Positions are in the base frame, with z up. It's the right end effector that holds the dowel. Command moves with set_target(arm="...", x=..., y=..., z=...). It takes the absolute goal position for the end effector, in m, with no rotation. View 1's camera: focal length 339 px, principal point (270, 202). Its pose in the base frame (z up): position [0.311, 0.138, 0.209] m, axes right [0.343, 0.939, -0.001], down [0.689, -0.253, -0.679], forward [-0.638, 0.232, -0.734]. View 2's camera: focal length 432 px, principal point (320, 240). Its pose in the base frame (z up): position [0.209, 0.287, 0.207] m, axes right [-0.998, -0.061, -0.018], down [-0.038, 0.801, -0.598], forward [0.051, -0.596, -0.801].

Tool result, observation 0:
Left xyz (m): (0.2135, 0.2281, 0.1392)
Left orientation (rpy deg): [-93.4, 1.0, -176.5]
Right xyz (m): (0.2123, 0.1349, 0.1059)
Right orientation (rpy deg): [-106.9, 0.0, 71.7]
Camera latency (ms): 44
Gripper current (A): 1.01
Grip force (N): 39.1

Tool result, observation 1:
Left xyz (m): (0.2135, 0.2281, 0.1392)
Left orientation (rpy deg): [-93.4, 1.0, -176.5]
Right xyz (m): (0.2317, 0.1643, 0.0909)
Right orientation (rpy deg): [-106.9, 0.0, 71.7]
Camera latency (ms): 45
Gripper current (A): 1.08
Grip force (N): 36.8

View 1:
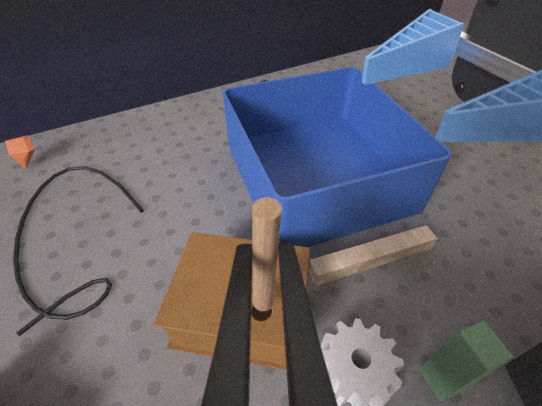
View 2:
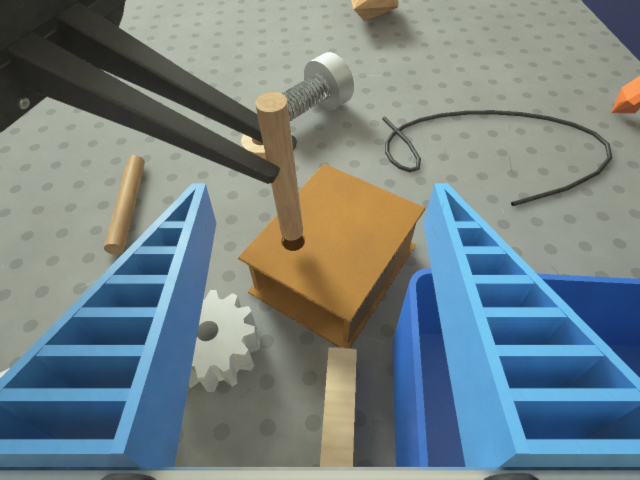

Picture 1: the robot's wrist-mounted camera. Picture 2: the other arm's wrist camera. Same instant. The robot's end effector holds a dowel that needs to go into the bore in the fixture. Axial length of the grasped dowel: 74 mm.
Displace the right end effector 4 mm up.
set_target(arm="right", x=0.2317, y=0.1643, z=0.0949)
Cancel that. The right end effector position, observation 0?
(0.2123, 0.1349, 0.1059)
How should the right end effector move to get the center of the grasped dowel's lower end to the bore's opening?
set_target(arm="right", x=0.2317, y=0.1631, z=0.0813)
